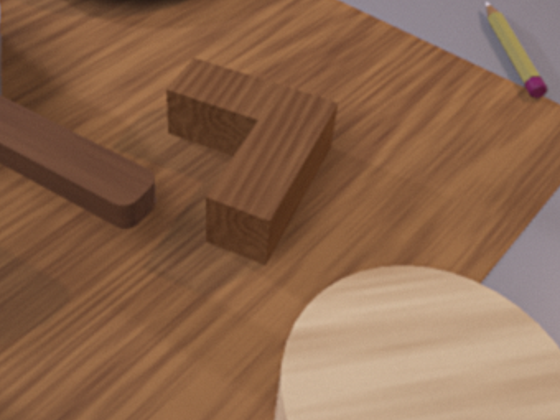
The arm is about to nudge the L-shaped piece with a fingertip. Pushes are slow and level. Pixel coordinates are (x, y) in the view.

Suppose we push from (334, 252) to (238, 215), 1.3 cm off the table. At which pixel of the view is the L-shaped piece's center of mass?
(254, 145)

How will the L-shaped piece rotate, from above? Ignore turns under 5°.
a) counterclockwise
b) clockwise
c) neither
b
